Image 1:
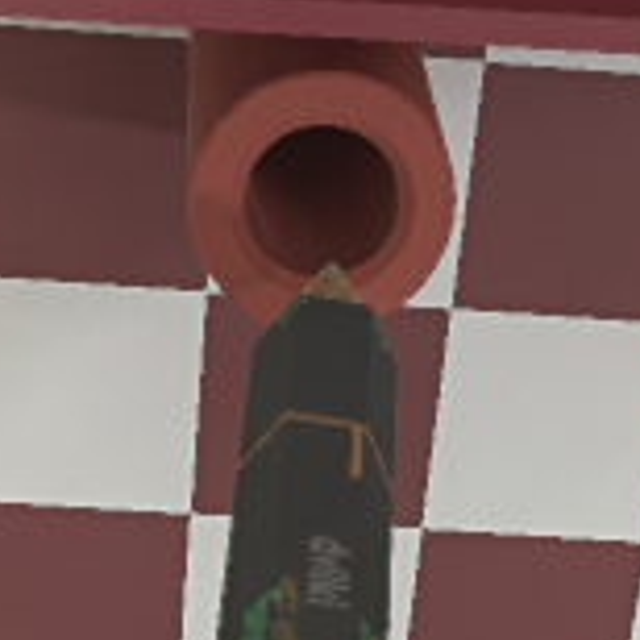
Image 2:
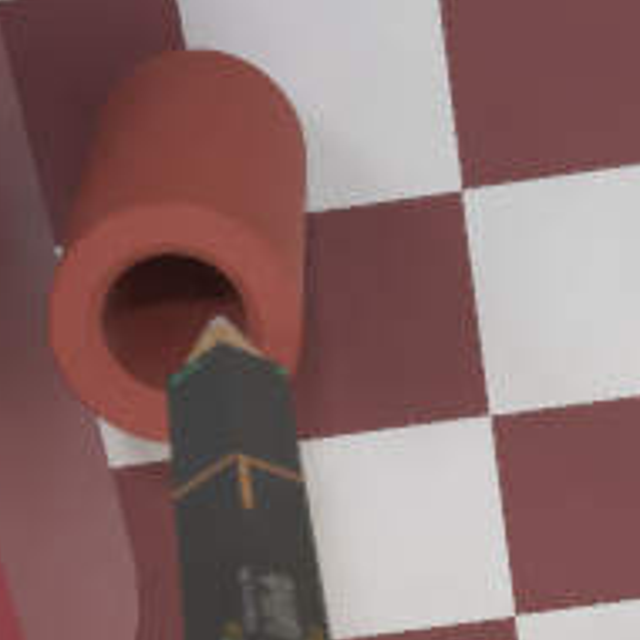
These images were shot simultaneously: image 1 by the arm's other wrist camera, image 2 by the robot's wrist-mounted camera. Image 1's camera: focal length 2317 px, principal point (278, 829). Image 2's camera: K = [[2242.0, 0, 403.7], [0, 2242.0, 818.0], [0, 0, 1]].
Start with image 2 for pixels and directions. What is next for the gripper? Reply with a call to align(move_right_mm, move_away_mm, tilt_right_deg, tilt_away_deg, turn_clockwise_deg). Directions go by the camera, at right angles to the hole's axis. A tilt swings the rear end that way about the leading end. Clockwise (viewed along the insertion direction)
align(-3.6, 2.3, -6, -3, 0)
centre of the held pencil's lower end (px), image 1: (331, 269)
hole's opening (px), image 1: (322, 207)
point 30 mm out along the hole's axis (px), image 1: (342, 360)
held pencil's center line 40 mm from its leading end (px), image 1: (311, 540)
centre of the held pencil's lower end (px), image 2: (219, 322)
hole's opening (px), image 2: (174, 329)
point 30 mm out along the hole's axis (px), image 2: (149, 488)
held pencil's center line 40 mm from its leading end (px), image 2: (250, 578)
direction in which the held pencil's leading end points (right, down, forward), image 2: [-0.12, -0.61, 0.78]
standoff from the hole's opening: 2 mm
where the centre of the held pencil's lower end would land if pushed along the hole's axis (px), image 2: (220, 310)
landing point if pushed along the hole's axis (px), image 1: (330, 258)

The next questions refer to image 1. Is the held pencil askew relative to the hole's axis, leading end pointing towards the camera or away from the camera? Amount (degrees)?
towards, 3.8°

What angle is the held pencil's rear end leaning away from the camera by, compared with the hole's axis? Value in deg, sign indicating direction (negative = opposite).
3.8

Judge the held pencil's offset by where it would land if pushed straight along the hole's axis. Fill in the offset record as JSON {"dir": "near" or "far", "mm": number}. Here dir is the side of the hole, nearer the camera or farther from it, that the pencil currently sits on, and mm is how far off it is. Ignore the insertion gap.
{"dir": "far", "mm": 4}

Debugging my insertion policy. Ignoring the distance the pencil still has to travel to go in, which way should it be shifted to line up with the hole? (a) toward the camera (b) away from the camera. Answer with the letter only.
a
